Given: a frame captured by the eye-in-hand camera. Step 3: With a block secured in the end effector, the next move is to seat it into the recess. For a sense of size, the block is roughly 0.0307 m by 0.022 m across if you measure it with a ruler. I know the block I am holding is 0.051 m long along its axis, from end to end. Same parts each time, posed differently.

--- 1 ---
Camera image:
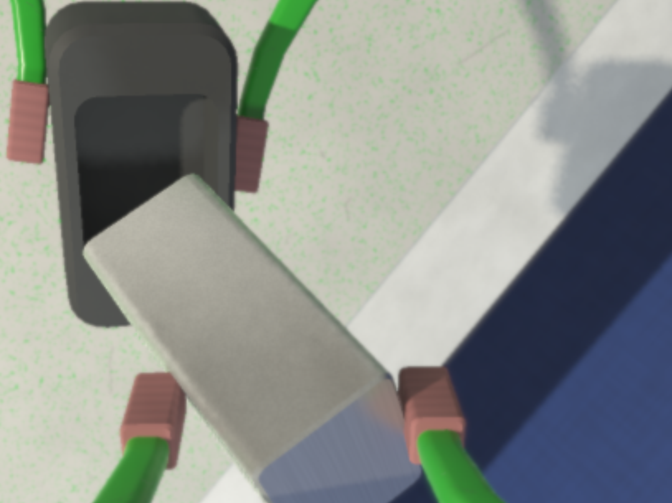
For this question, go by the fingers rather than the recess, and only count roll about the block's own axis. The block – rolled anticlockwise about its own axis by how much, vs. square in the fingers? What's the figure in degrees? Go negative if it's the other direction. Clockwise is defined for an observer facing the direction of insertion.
16
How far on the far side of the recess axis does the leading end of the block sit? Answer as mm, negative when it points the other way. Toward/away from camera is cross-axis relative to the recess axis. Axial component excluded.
3
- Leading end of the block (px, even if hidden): (171, 266)
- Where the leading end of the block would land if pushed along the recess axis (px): (149, 199)

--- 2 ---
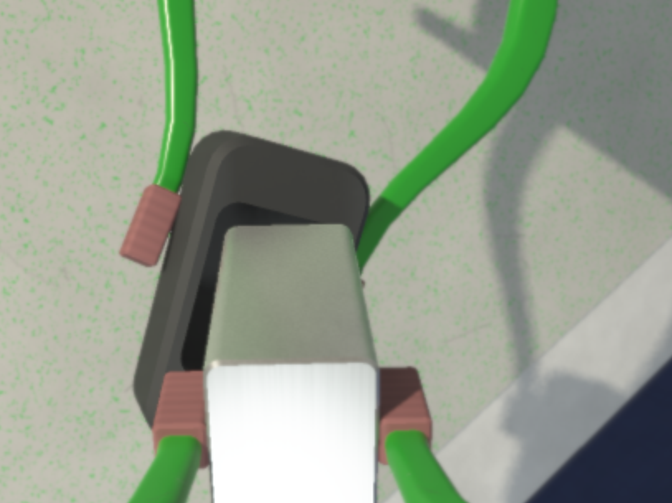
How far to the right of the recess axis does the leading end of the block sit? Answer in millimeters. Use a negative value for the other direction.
1
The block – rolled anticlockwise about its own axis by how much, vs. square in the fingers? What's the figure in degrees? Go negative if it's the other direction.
0
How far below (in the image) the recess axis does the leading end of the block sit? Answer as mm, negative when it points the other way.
-2
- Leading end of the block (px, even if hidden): (289, 305)
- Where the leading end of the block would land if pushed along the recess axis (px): (268, 288)

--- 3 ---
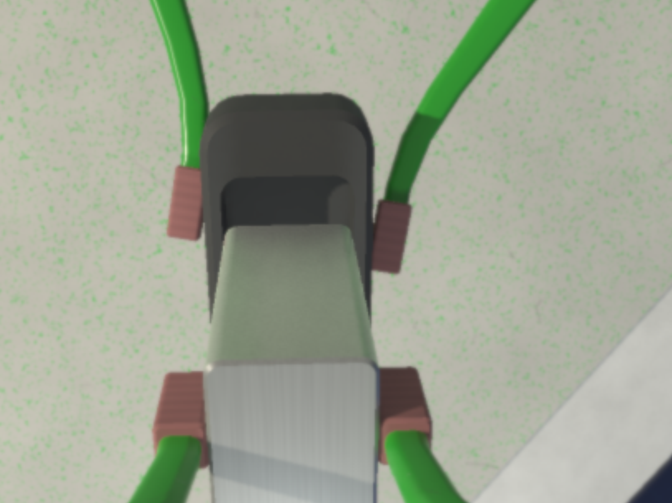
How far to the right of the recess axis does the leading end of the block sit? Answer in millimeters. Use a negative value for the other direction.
0
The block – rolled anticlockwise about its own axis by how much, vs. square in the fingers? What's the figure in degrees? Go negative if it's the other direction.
0
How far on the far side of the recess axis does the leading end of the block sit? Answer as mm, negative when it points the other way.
0
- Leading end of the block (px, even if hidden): (289, 305)
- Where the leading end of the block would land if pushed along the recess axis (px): (288, 260)

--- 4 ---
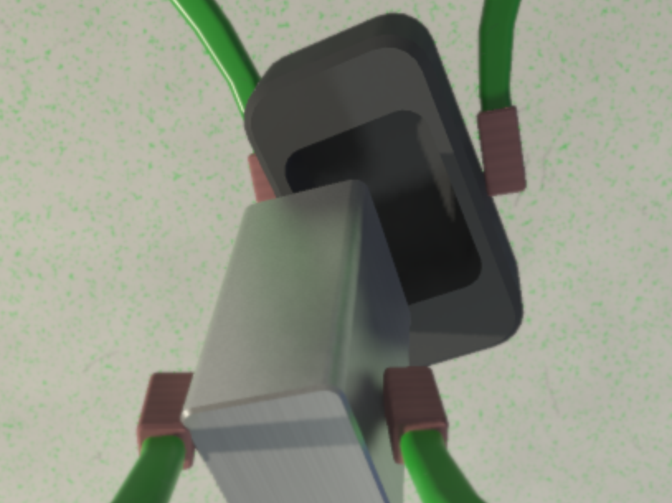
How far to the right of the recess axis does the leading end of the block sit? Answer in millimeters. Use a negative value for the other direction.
-8
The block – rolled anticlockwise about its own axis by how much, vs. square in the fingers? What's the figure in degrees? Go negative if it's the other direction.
18
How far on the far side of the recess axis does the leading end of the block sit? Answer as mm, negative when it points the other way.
8
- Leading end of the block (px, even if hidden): (329, 264)
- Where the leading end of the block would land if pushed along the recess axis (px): (333, 249)

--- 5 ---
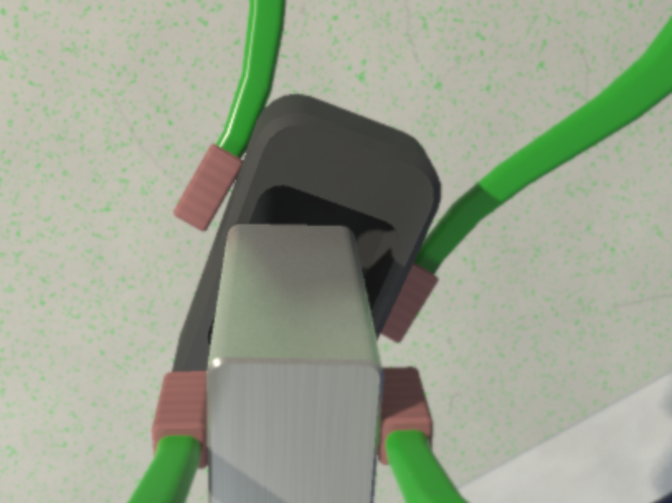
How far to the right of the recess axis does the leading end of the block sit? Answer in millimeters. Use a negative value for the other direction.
-2
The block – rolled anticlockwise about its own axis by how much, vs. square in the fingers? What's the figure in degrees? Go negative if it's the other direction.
-3
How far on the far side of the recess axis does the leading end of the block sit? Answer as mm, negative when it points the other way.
3
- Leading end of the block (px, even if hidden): (289, 305)
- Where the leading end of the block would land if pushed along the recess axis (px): (289, 305)

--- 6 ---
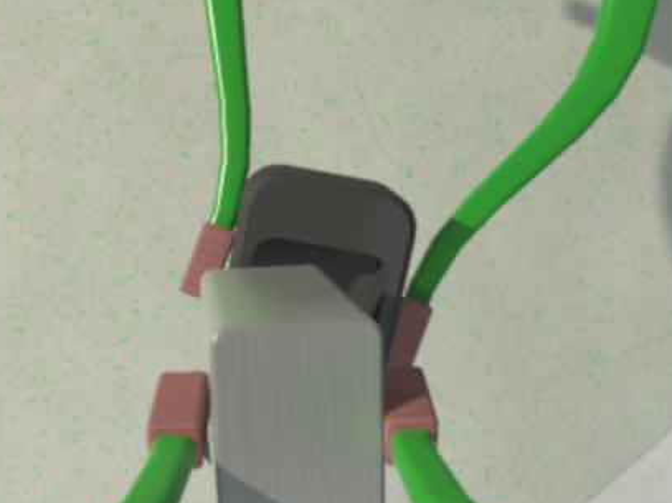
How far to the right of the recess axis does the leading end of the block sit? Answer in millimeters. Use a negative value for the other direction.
-8
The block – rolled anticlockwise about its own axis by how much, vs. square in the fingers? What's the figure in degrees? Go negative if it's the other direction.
0
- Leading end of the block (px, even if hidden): (264, 350)
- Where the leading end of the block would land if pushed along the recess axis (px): (263, 335)

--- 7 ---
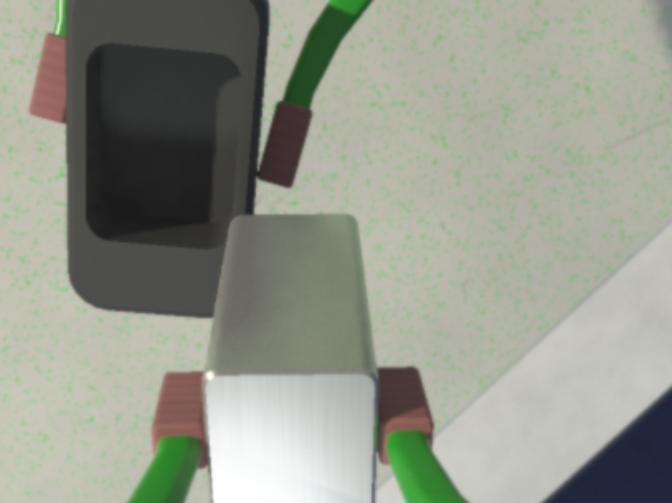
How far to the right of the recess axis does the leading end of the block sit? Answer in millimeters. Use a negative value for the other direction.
27
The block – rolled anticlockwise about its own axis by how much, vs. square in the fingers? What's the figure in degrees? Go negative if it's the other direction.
0
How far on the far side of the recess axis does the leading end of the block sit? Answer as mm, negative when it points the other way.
19
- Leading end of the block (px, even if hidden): (295, 293)
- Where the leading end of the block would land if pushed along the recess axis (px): (294, 277)

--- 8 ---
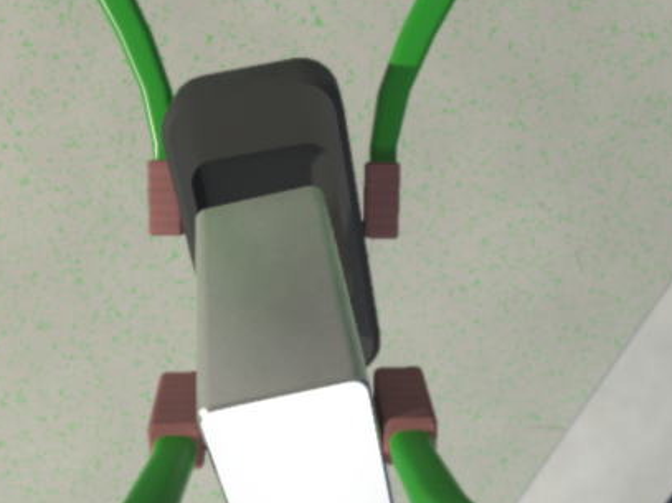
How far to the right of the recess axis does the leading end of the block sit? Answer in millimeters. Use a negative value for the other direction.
0
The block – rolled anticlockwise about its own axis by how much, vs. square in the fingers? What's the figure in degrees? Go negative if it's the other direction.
11
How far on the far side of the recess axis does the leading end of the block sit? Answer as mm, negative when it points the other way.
0
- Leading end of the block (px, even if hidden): (275, 271)
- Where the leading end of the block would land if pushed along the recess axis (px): (276, 242)
